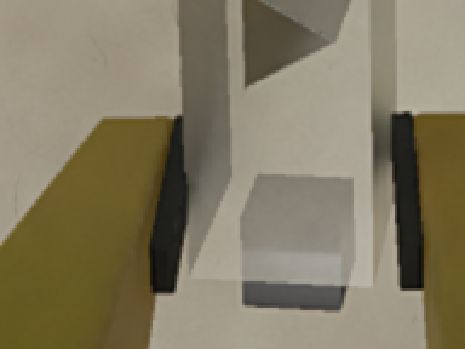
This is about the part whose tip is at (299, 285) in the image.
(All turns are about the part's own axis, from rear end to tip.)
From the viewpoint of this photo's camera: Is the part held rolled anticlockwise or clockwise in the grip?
clockwise
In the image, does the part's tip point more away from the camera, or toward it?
away
